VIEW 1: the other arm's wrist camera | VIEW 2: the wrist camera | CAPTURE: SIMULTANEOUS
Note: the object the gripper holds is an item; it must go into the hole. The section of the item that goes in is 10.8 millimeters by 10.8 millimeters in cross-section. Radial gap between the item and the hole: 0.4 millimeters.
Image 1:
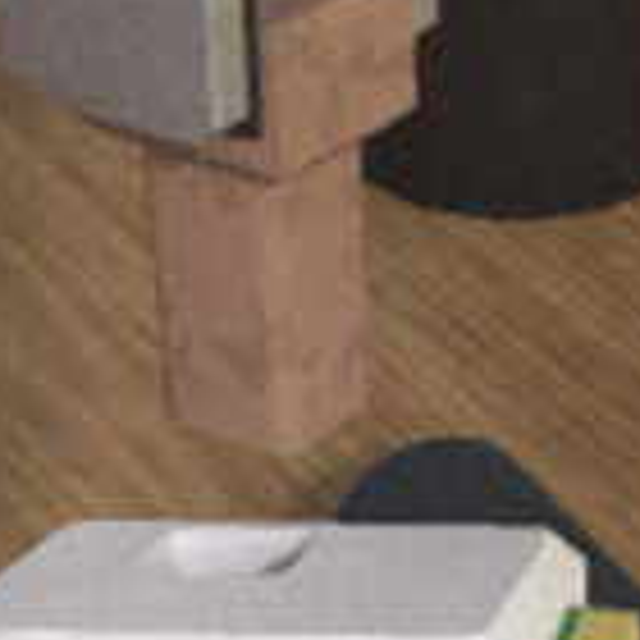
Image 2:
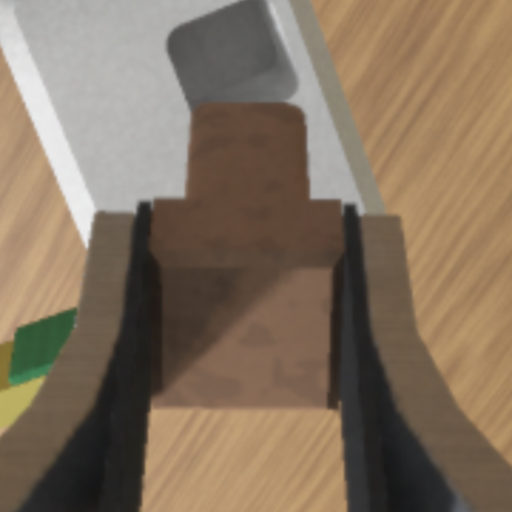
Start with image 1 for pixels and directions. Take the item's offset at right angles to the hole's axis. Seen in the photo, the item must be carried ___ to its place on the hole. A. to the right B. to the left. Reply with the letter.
B
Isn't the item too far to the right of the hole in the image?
Yes
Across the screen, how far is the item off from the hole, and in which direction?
4 mm to the right
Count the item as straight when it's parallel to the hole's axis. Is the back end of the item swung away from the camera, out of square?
No
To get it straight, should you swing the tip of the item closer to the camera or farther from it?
closer
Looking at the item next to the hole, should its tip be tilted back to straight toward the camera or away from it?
Its tip should be tilted back toward the camera.
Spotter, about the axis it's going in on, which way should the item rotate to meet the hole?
Counterclockwise
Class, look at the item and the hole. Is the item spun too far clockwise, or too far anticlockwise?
clockwise
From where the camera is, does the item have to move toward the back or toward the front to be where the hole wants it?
back
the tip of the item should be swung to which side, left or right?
right
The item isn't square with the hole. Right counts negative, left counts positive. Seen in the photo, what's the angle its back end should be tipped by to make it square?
2°
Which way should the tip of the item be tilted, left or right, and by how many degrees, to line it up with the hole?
Right, 2 degrees
